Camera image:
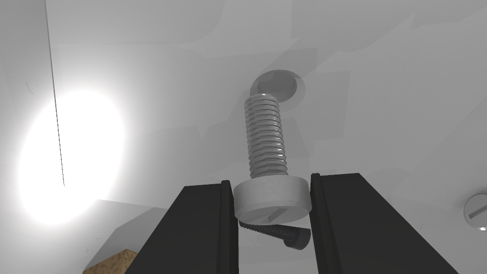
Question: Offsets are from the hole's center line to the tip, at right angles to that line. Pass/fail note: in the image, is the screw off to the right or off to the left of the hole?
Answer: Off to the left
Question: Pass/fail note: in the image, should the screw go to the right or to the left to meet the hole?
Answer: To the right
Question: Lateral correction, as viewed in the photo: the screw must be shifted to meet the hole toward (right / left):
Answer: Right
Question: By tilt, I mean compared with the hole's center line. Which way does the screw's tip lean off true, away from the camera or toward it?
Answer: Toward
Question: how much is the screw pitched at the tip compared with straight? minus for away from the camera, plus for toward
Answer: +17°
